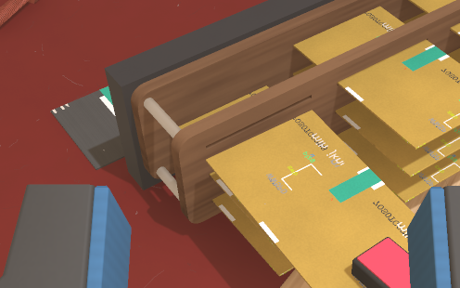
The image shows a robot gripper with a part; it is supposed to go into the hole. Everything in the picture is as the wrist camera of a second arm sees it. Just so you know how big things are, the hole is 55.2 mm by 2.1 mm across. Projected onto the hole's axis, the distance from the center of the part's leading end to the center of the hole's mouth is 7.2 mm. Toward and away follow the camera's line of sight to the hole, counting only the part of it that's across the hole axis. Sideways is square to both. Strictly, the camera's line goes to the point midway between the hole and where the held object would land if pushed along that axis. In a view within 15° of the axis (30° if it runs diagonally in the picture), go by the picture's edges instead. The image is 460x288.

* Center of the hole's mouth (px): (260, 121)
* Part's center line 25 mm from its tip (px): (294, 172)
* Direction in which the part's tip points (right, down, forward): [-0.57, -0.68, 0.46]
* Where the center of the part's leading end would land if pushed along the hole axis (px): (250, 124)
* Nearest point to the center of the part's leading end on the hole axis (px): (270, 130)
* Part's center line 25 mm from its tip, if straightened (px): (295, 169)
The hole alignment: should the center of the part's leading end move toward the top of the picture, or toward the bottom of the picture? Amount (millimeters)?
3.9 mm up
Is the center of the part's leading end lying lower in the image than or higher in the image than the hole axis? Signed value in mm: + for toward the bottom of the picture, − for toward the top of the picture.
3.9
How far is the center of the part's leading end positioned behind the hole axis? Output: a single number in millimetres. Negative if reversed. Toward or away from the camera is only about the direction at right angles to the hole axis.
-3.3
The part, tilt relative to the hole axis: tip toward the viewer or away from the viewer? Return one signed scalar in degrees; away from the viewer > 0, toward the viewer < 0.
-3
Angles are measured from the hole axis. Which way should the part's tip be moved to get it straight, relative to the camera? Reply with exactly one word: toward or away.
away
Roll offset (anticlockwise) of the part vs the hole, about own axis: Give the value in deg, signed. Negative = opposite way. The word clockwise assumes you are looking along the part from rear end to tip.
-1
